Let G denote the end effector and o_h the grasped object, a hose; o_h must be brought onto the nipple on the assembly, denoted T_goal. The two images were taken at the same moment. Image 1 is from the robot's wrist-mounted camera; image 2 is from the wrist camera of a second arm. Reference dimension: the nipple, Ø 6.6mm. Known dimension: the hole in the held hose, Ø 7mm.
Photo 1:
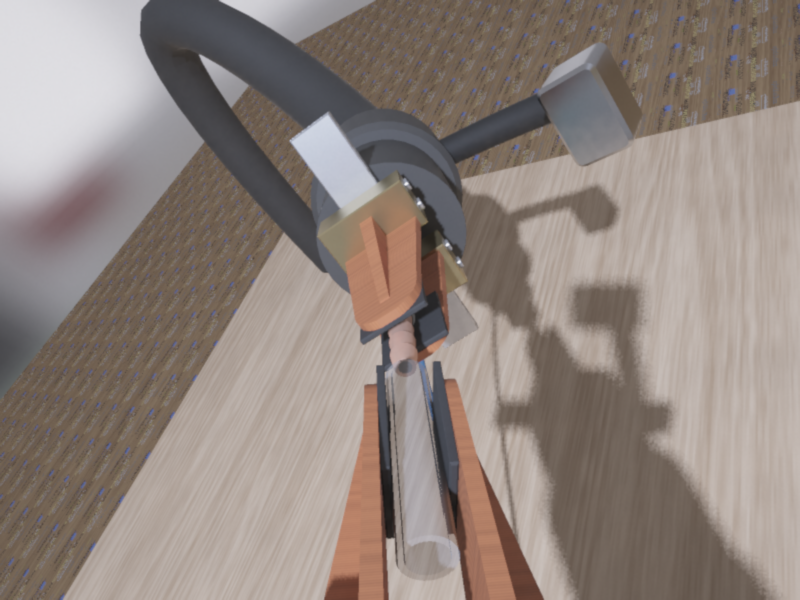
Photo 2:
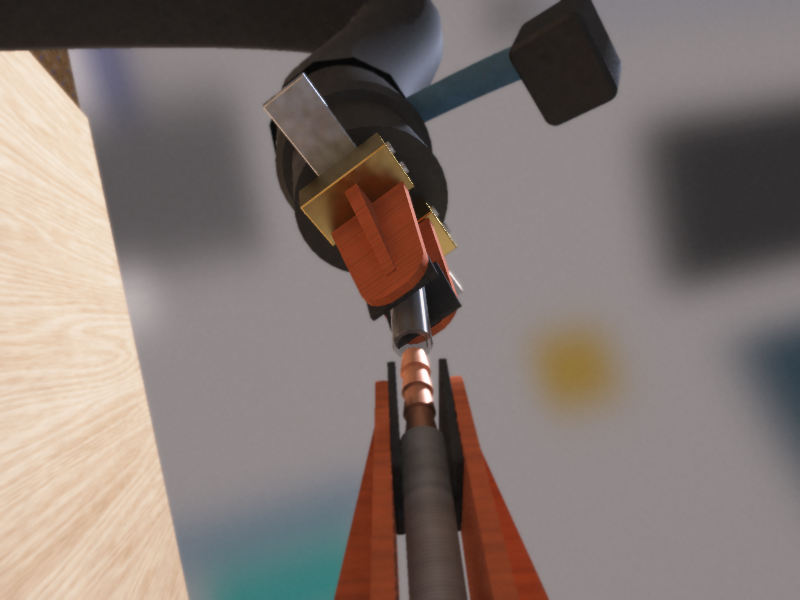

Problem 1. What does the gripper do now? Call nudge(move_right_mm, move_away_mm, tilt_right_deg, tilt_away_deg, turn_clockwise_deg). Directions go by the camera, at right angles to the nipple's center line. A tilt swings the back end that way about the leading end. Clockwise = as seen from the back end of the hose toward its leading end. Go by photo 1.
nudge(0.0, 0.0, 0, 0, 0)
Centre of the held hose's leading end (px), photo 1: x=406, y=376
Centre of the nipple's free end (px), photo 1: x=405, y=367
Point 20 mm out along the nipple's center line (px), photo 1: x=411, y=422
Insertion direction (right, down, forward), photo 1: [-0.05, -0.43, 0.90]
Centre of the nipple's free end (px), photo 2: x=413, y=355
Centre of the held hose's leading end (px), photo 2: x=412, y=345
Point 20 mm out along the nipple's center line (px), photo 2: x=408, y=304
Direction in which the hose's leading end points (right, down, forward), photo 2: [0.04, 0.57, -0.82]
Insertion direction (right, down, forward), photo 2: [0.04, 0.57, -0.82]
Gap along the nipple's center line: 0.0037 m
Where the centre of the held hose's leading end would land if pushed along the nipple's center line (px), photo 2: x=413, y=355
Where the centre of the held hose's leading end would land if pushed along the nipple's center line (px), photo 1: x=405, y=367
